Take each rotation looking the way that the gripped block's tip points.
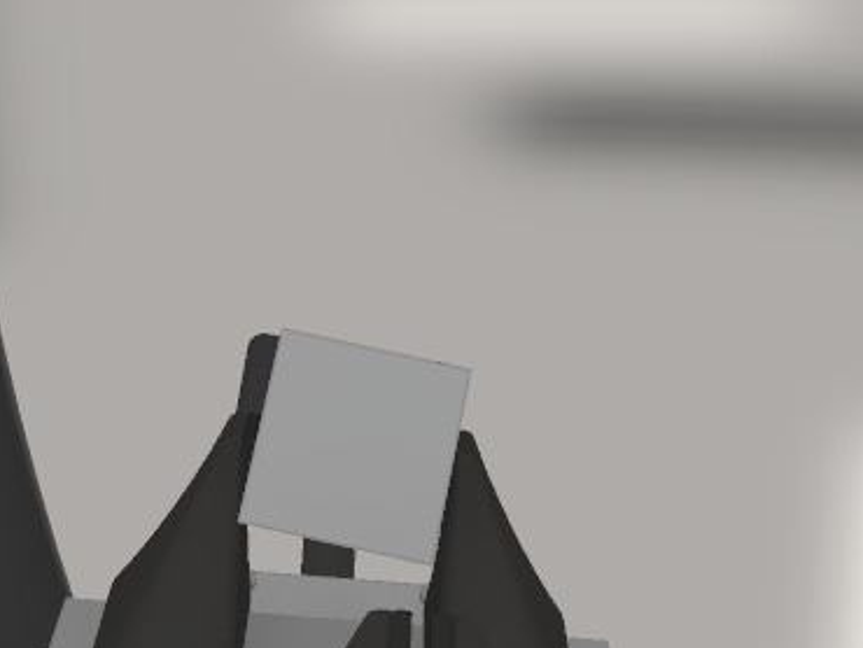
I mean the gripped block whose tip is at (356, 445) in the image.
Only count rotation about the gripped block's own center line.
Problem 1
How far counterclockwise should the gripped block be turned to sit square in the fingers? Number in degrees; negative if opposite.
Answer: -8
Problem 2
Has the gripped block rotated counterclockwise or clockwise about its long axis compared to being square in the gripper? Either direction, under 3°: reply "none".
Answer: Counterclockwise
